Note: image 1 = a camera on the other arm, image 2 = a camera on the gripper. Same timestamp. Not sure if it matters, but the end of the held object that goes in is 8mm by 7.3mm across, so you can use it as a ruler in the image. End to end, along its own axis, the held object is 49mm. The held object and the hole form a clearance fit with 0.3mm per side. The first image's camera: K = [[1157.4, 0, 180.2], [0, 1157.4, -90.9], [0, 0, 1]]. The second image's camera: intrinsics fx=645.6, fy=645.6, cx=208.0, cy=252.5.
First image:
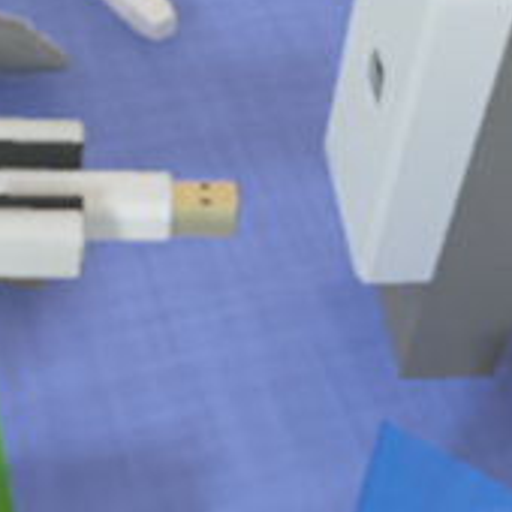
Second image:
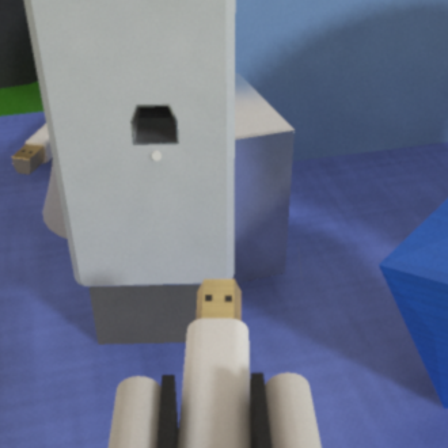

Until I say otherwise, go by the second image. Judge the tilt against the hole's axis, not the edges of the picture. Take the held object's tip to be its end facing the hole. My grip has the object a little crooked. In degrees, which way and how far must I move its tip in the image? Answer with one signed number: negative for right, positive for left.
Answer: 2.6°
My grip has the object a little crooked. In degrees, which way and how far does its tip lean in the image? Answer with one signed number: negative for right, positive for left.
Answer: -2.6°
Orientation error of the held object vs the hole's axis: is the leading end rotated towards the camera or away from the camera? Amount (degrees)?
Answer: 0.4° towards
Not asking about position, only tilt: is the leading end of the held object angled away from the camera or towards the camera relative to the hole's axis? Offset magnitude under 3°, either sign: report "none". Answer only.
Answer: none
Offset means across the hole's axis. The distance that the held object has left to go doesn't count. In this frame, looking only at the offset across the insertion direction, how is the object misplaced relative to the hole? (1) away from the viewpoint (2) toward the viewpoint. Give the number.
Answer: 1
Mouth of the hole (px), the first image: [376, 74]
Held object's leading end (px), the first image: [233, 207]
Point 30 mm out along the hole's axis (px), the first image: [216, 75]
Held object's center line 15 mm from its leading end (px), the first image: [153, 206]
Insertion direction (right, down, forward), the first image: [0.99, 0.01, 0.11]
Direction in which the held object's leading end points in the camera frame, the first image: [1.00, 0.03, 0.07]
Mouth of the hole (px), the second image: [154, 124]
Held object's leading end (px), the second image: [219, 293]
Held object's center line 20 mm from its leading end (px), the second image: [216, 373]
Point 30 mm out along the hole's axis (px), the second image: [144, 205]
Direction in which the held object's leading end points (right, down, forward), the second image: [0.03, -0.60, 0.80]
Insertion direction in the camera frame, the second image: [-0.01, -0.59, 0.81]
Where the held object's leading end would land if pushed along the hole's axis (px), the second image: [216, 216]
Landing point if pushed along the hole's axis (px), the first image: [370, 205]
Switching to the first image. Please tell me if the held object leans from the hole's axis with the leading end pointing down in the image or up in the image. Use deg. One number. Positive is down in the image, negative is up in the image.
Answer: 1.7
